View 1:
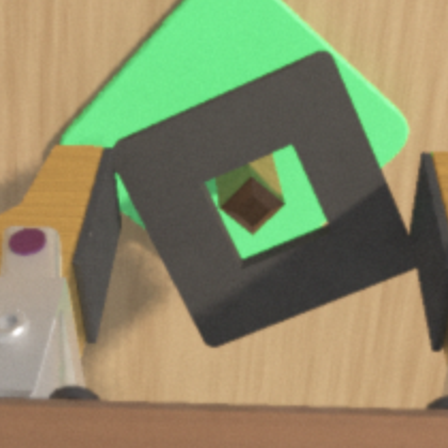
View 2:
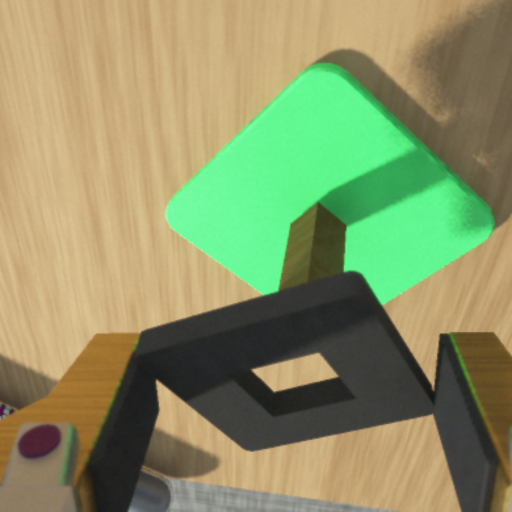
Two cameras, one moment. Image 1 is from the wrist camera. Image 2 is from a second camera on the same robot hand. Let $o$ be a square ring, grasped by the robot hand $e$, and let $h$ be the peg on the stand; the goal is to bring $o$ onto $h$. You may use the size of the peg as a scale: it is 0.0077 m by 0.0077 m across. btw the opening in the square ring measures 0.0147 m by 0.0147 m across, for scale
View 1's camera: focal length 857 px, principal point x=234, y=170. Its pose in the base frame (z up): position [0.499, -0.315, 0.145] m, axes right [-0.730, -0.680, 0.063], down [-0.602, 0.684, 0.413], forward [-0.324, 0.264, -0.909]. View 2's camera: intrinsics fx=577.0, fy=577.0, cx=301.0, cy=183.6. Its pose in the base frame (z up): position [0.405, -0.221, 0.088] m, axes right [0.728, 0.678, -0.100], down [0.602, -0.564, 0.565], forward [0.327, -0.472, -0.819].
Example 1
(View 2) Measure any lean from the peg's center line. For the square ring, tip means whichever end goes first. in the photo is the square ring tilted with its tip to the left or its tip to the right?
left
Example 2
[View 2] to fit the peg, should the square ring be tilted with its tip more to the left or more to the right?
right
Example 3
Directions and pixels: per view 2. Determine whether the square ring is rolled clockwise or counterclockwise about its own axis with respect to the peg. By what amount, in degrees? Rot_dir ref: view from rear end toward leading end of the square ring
Clockwise, 22.5°
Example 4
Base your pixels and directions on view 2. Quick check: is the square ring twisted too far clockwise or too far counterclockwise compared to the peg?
clockwise
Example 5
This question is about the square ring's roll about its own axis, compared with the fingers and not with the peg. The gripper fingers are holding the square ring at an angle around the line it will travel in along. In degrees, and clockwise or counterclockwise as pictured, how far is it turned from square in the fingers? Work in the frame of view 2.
24.9 degrees, counterclockwise
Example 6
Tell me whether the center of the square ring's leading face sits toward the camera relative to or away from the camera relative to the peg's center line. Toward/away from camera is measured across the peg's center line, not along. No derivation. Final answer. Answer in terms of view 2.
Away
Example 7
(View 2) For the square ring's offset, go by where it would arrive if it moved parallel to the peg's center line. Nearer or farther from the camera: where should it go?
nearer
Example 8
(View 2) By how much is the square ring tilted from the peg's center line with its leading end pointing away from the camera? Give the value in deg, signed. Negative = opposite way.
-7.3
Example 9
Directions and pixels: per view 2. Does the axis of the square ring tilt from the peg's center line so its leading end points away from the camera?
No
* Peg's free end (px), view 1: x=253, y=211
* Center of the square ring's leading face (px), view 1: x=266, y=199
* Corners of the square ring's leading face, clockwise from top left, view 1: x=110, y=142, x=328, y=45, x=418, y=255, x=210, y=337
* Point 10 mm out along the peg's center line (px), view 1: x=258, y=242
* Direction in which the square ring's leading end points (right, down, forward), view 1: [0.04, -0.29, 0.96]
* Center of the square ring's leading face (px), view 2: x=294, y=361
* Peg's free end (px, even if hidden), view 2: x=307, y=315
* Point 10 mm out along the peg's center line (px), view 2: x=301, y=366
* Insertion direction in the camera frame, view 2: [0.10, -0.57, 0.82]
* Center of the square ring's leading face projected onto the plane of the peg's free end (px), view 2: x=298, y=334
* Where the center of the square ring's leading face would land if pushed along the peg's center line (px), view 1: x=262, y=184
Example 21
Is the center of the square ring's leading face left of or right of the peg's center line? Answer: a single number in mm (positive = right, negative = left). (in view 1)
2
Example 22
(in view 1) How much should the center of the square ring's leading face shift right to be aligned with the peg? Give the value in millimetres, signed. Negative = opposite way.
-2
